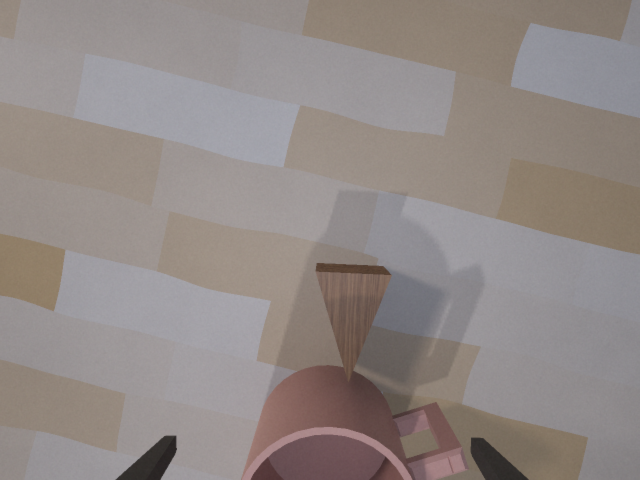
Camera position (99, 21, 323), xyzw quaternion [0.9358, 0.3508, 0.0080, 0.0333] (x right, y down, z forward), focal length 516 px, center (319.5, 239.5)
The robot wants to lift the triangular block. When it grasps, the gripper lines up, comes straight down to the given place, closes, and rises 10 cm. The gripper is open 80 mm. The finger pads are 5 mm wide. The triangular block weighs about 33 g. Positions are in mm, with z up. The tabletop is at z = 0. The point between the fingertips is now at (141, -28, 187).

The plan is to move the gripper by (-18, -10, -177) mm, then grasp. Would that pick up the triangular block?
No
